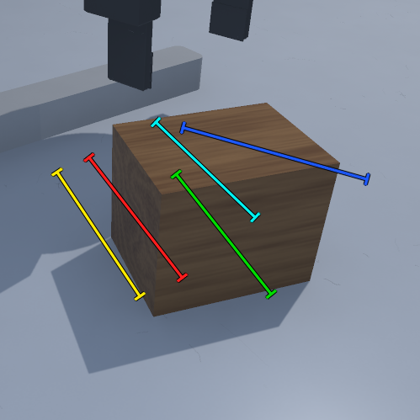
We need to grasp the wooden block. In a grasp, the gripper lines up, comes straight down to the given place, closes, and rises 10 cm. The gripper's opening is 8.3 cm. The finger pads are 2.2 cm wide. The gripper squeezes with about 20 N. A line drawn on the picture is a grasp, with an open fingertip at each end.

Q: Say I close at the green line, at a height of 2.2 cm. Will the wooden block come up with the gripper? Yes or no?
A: Yes
